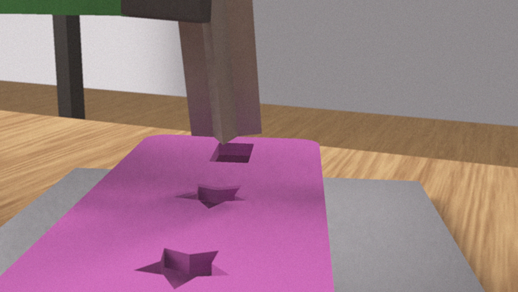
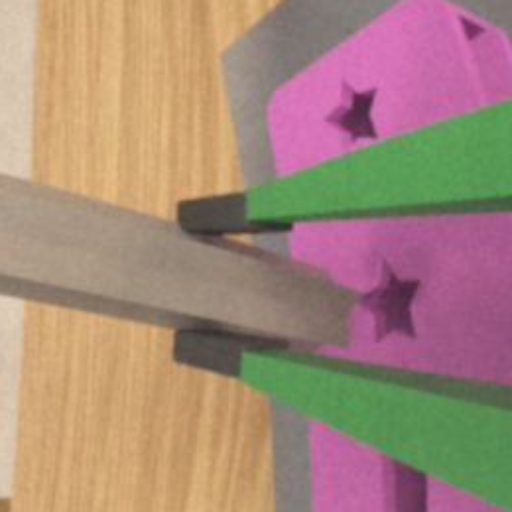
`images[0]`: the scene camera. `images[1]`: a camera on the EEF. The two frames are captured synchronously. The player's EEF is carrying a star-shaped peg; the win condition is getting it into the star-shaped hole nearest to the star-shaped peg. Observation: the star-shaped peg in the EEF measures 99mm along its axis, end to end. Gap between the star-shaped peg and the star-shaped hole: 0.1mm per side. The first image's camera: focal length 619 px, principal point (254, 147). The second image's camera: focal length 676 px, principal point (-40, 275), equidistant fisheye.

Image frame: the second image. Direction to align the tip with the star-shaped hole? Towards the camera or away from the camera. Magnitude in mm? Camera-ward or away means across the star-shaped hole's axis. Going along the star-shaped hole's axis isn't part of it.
3.4 mm towards

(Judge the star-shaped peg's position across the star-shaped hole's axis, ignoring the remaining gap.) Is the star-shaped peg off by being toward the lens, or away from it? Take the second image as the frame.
Away from the lens, 3.4 mm.

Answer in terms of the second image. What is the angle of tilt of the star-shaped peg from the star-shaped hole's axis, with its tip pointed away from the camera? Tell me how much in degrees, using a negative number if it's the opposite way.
+2.6

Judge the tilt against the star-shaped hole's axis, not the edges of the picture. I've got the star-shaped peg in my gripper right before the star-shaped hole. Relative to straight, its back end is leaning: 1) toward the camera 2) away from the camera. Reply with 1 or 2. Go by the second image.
1
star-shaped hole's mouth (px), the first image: (214, 194)
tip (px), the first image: (227, 130)
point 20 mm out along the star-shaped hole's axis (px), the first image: (214, 134)
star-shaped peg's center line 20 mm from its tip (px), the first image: (222, 69)
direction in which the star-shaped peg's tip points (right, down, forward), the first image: [0.07, 0.92, 0.39]
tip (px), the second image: (328, 315)
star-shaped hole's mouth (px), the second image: (388, 303)
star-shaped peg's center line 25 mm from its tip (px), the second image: (258, 296)
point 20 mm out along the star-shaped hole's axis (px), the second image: (340, 303)
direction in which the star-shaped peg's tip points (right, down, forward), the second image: [0.93, 0.20, 0.30]
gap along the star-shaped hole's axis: 20.8 mm
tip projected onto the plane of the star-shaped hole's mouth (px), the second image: (379, 314)
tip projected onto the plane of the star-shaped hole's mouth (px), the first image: (227, 192)
